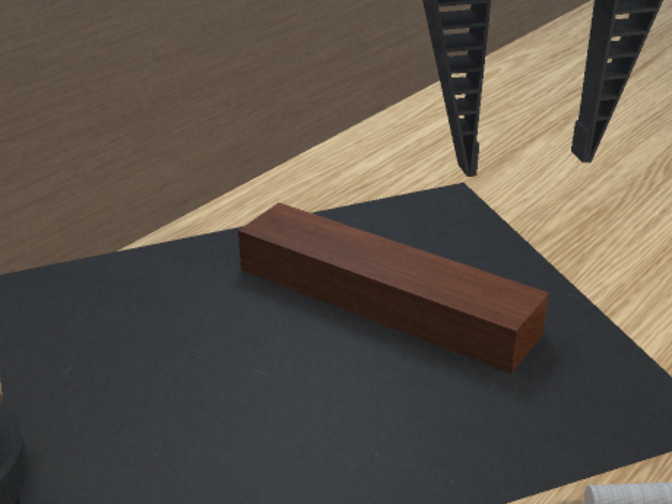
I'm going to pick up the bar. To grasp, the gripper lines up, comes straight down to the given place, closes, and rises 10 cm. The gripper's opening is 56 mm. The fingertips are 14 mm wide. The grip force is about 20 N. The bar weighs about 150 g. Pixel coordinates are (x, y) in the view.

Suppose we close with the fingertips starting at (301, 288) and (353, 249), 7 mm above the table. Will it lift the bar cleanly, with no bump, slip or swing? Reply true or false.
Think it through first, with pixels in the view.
Way in: clear.
The fingers overlap it by 23 mm from their tips.
Width at the pads: 43 mm
Once gripped, the pads press on it head-on.
Weight: about 150 g
Center of mass: (384, 280), 44 mm horizontally from the middle of where it's gripped
The pads can hold that.
Answer: true
